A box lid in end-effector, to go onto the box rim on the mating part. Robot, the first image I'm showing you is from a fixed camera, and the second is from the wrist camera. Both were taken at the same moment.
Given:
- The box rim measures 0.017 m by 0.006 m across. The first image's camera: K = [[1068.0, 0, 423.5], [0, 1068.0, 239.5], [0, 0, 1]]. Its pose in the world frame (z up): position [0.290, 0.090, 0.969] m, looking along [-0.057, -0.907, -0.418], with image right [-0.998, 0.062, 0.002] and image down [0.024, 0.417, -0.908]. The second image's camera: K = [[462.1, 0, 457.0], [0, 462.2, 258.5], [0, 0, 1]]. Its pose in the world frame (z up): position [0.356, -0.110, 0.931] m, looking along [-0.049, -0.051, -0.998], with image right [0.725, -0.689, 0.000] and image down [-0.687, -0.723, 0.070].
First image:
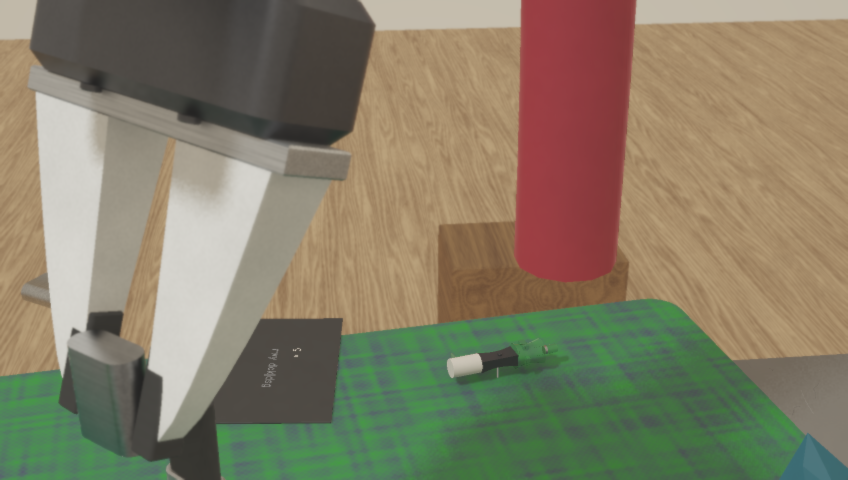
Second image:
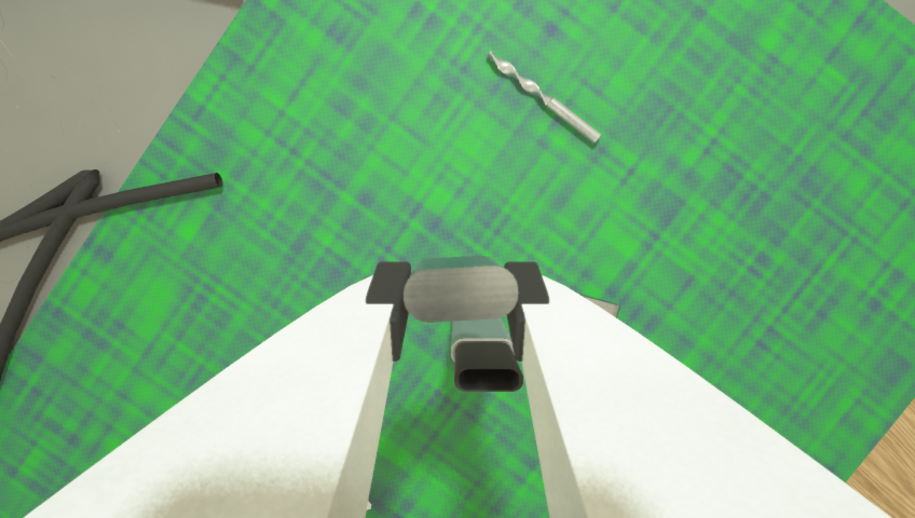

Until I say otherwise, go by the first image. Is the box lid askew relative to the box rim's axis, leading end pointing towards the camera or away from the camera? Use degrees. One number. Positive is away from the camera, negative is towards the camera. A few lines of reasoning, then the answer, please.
Leading end at [118, 437]
20 mm back along its center line: [107, 361]
If it were straight, that would be at [108, 363]
The difference has a component of 1.8 px away from the camera
At about 2.24 px/mm, that's 1.8 / 2.24 = 0.8 mm
Its tail end leans asin(0.8 / 20) = 2° that way, so its leading end points towards the camera
Answer: -2
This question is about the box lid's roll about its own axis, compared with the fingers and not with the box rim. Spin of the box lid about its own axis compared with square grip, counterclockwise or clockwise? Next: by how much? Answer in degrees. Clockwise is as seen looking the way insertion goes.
counterclockwise, 3 deg
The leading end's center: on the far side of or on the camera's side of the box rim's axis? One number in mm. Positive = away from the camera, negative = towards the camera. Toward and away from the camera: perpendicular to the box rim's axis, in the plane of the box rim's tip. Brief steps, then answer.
The first image: leading end at [118, 437], box rim at [187, 395]
The second image: leading end at [456, 277], box rim at [488, 379]
Let g be the gap along the axis, d the offset away from the first image's camera, and s the offset to the right in the first image
s ≈ -17.1 mm
In the first image it looks -7.5 mm out along the axis: 0.85 g + 0.53 d + 0.02 s = -7.5
In the second image it looks -2.6 mm across the axis (right is positive): 0.71 d - 0.71 s = -2.6
Solving: g = 4.5 mm, d = -20.8 mm
Answer: -20.8
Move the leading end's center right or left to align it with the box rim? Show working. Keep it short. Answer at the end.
Leading end at [118, 437], box rim at [187, 395]
Gap along the axis ≈ 4.6 mm
Pushed straight on, it lands at [121, 454]
Its miss has a component of 72.9 px left
Scale that way ≈ 4.26 px/mm
Offset = 72.9 / 4.26 = 17.1 mm
Answer: right
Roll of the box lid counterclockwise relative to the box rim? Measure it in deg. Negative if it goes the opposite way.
3
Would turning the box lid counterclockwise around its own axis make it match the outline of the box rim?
no
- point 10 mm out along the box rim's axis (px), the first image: [183, 361]
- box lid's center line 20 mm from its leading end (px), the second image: [460, 290]
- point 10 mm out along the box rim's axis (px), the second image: [491, 394]
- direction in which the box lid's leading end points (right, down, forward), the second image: [-0.04, -0.09, 1.00]
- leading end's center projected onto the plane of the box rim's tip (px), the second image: [456, 275]
